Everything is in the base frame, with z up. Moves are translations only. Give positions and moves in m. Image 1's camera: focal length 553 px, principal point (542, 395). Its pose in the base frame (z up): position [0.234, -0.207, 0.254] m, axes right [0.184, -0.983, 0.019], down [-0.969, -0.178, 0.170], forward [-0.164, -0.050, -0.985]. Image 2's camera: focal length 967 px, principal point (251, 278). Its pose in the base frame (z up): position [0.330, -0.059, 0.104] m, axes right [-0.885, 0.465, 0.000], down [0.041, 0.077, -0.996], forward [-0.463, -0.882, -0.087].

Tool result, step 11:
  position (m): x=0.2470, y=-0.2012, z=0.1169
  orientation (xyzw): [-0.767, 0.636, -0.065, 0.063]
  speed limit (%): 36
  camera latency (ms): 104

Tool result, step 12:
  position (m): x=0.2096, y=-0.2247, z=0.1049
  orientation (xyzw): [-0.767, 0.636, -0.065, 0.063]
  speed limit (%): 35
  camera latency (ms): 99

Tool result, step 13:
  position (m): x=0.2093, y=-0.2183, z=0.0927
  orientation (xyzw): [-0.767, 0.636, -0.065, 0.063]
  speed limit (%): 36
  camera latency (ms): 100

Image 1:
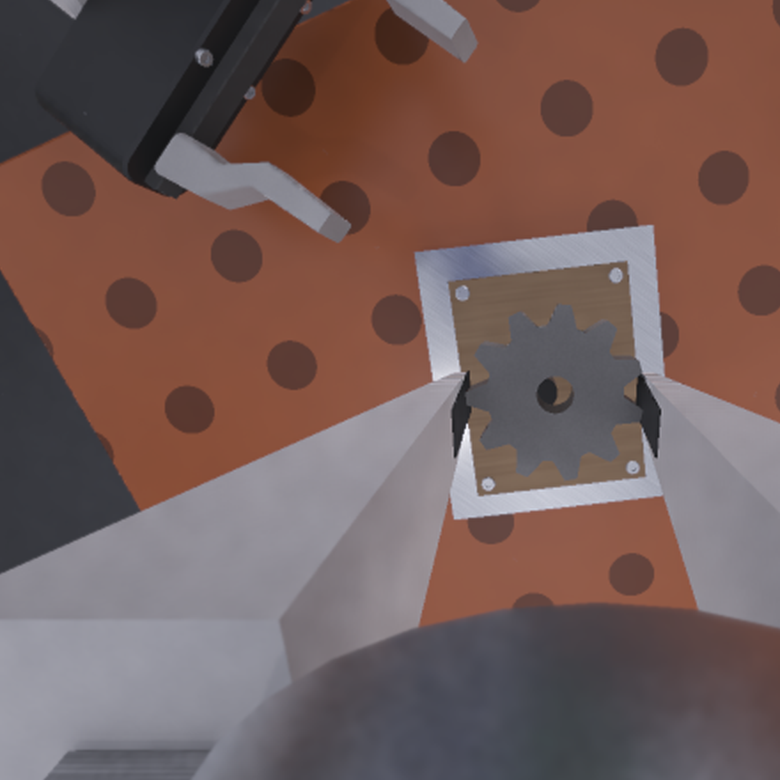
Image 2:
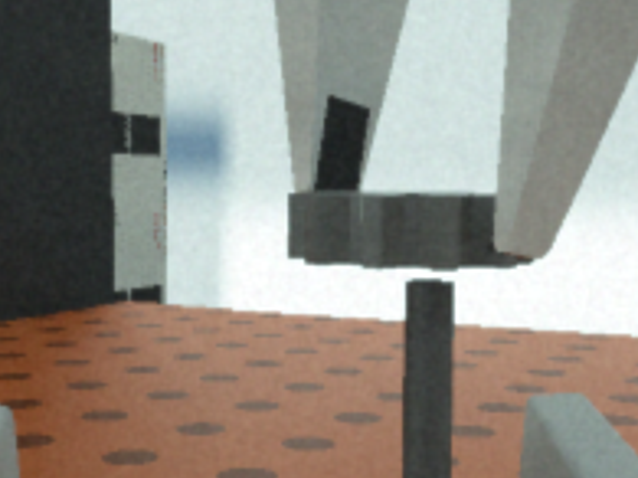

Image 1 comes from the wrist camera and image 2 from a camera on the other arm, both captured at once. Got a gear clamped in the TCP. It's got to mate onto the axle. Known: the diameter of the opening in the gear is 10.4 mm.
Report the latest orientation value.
[-0.767, 0.636, -0.065, 0.063]
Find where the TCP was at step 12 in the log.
x=0.2096, y=-0.2247, z=0.1049
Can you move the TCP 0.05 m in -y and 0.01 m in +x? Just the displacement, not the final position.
x=0.0100, y=-0.0500, z=0.0000
